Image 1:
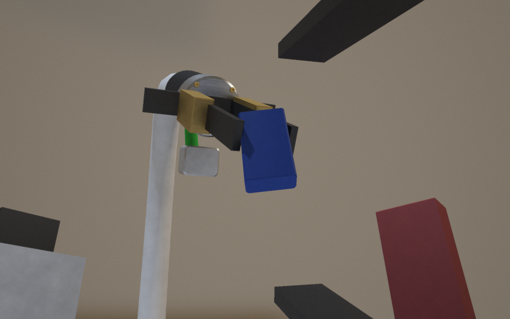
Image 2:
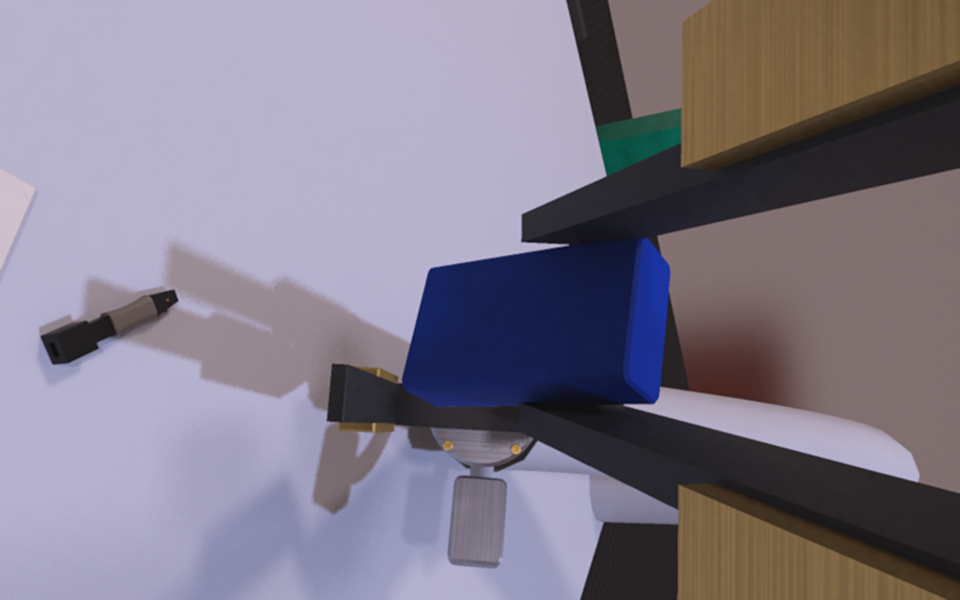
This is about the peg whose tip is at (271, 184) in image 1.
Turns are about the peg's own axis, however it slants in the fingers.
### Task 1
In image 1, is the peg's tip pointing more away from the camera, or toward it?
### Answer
toward
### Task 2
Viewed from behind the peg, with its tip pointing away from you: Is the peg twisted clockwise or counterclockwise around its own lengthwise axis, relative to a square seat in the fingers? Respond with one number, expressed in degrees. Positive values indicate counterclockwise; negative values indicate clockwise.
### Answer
-24
